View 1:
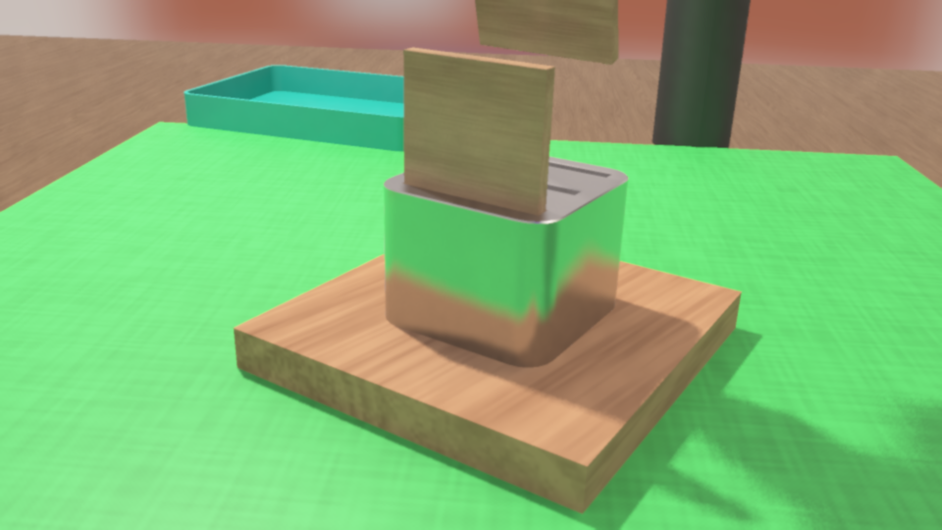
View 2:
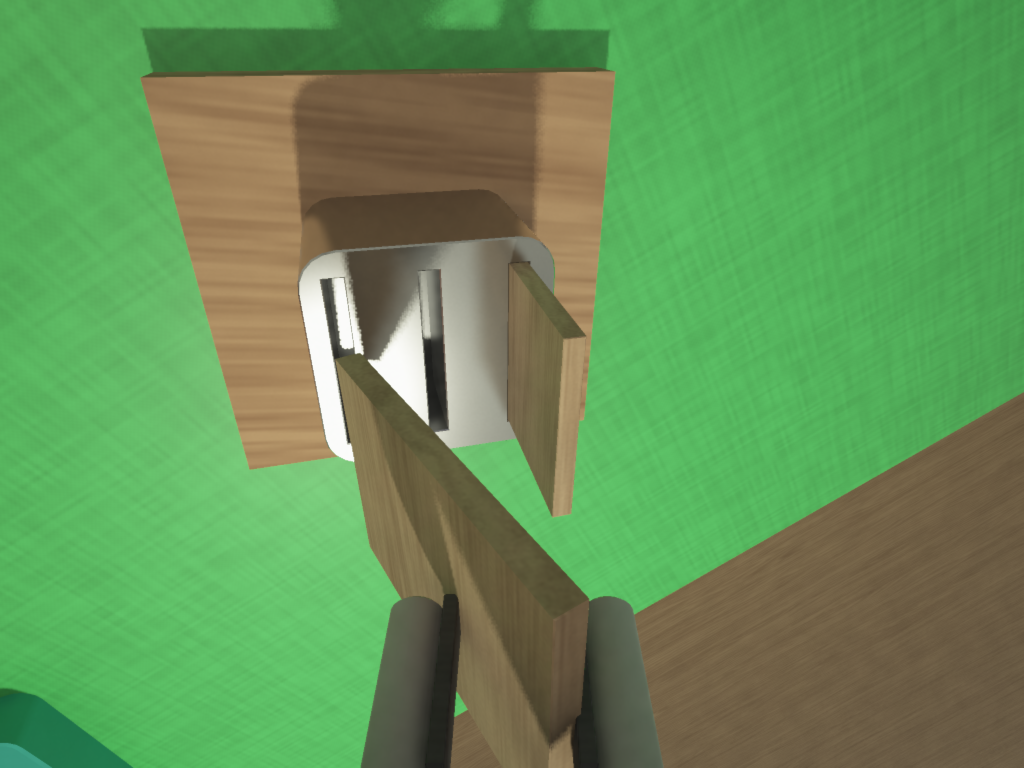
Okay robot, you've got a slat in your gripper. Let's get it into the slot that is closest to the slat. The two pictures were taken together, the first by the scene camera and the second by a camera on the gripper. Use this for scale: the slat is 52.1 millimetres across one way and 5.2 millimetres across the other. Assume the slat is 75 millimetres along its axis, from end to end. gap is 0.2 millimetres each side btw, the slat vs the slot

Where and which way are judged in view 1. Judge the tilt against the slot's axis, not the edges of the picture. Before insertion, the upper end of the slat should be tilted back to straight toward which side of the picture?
Right
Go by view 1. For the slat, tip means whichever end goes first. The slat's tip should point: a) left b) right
a
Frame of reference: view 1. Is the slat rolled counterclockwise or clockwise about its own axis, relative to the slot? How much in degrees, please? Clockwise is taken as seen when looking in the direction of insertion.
Counterclockwise, 1 deg
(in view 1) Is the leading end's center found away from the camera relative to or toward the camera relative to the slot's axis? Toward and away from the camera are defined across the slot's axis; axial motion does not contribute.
Toward
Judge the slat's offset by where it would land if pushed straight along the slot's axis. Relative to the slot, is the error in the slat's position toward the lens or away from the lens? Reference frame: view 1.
Toward the lens
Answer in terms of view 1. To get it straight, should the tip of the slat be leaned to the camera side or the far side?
Lean it 17° to the camera side.
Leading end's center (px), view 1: x=546, y=51
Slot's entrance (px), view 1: x=544, y=162
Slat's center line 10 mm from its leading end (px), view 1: x=545, y=24
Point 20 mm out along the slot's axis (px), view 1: x=547, y=109
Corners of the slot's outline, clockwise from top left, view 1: x=481, y=152, x=489, y=149, x=612, y=173, x=605, y=177
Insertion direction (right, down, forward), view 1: [-0.02, 0.92, 0.40]
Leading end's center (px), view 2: x=364, y=457
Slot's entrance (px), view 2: x=345, y=367
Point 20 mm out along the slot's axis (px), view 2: x=348, y=406
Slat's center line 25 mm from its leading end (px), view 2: x=411, y=523
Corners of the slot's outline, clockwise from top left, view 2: x=321, y=280, x=343, y=278, x=366, y=441, x=348, y=444
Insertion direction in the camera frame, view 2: [-0.26, -0.51, 0.82]
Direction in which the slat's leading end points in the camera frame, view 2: [-0.54, -0.42, 0.73]
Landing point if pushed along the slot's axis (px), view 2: x=356, y=367
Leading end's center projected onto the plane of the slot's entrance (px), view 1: x=539, y=163
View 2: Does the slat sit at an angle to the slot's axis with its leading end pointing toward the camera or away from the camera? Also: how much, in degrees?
Away, 3 deg
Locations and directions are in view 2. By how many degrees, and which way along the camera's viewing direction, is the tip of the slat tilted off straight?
3° away from the camera
